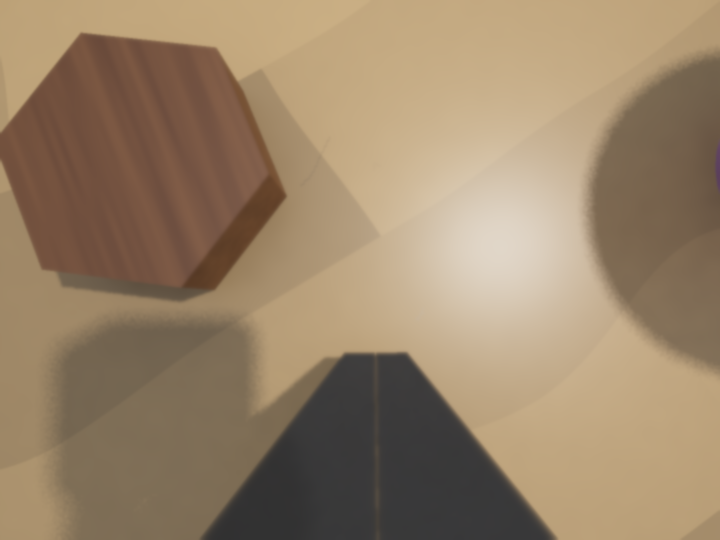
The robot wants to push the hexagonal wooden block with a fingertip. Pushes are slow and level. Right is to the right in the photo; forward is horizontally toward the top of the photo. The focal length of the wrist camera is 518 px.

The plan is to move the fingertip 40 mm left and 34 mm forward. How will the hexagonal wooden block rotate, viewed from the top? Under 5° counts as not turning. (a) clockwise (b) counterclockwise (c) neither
c
